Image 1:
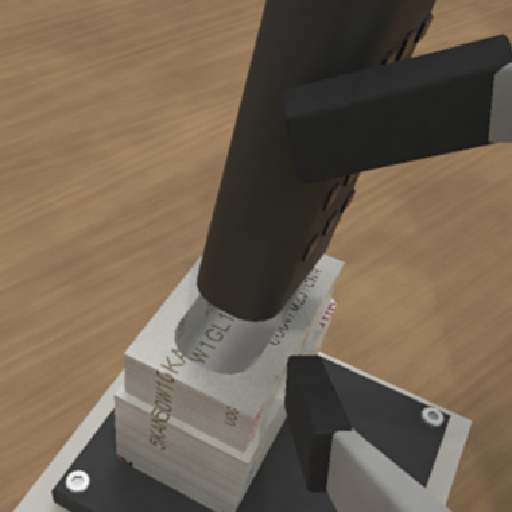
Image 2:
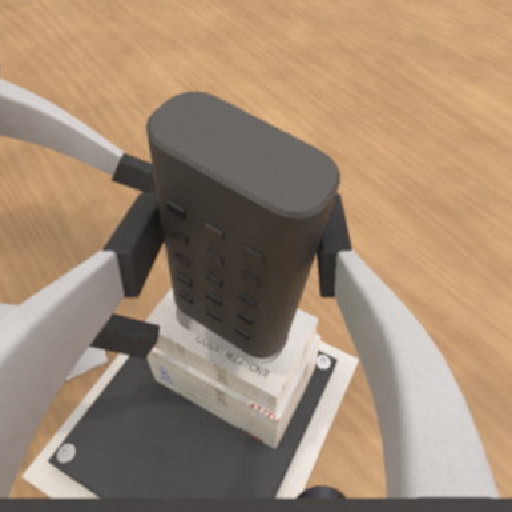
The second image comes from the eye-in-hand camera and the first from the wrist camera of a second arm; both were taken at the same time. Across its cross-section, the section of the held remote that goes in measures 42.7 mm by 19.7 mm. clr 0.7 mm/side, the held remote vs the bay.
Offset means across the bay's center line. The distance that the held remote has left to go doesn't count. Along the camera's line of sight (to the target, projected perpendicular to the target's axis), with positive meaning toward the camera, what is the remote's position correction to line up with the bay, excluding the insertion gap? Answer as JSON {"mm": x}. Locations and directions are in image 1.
{"mm": 1.4}
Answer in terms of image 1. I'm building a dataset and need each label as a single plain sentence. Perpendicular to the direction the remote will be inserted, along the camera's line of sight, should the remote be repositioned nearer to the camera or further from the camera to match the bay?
It should be repositioned nearer to the camera.
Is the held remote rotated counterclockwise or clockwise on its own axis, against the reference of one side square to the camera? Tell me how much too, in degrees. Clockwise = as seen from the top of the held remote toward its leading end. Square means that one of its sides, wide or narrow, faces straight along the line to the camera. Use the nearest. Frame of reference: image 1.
Clockwise, 14°
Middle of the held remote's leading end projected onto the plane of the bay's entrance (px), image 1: [255, 303]
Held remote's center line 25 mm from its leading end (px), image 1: [298, 168]
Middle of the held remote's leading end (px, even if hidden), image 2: [231, 311]
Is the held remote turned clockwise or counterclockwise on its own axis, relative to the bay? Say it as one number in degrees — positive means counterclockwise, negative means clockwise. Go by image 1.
-3
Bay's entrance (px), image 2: [231, 321]
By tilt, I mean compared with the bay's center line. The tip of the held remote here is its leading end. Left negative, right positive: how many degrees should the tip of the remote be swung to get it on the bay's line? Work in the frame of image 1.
5°
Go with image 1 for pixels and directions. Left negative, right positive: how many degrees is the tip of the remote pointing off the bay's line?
-5°
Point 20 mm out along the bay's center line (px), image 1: [255, 244]
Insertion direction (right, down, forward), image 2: [-0.05, 0.67, 0.74]
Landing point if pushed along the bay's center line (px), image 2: [233, 329]
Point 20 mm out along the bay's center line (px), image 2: [229, 293]
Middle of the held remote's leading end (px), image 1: [265, 263]
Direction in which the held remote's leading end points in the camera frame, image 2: [-0.13, 0.59, 0.80]
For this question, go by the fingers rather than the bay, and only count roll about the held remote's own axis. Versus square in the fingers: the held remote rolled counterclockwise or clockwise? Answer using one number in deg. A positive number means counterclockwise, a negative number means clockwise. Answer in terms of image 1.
-30
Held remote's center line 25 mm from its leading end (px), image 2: [233, 278]
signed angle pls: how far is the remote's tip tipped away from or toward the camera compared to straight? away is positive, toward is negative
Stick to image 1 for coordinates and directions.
-5°
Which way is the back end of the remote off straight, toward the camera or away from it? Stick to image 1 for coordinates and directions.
Away from the camera, by 5°.
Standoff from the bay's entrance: 1.37 cm
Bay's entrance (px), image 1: [242, 304]
